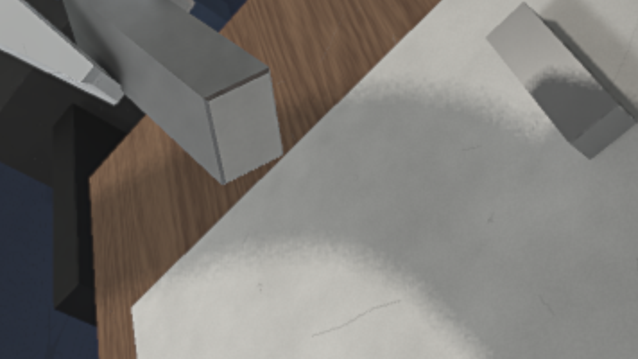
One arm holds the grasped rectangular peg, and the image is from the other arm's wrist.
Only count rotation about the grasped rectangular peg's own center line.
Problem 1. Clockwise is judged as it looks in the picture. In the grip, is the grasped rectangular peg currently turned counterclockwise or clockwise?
clockwise

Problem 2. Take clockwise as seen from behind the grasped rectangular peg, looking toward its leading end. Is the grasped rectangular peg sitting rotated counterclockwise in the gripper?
yes

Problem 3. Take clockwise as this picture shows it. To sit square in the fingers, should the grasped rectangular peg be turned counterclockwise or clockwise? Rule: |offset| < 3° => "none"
counterclockwise
